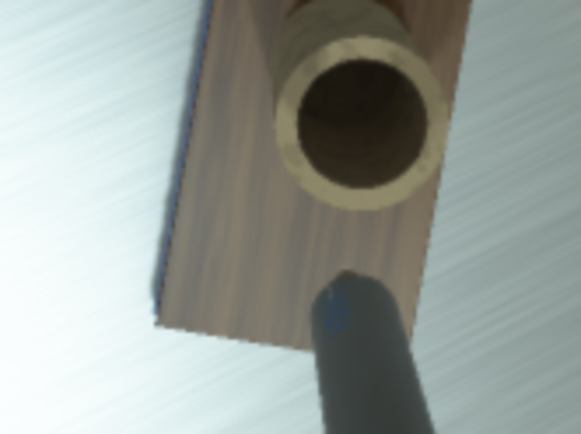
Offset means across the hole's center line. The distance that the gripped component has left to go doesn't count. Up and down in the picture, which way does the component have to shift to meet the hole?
Up
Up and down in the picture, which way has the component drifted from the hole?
Down
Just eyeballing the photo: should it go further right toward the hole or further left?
It should go further right.
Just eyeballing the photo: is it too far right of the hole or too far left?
It's too far left.
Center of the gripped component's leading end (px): (344, 271)
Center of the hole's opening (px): (362, 123)
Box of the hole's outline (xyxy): [296, 58, 427, 189]
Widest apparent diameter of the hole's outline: 132 px
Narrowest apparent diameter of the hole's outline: 130 px
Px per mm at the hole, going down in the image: 8.4
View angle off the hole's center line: 13.2°
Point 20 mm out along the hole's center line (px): (376, 165)
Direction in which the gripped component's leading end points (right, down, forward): [-0.03, -0.02, 1.00]
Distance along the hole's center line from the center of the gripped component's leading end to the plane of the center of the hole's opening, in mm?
Can't tell exactly when looking along the axis: probably 7 to 28 mm. A look from the side would settle it.
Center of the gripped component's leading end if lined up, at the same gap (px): (376, 165)
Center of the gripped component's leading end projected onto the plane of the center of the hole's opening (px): (333, 218)
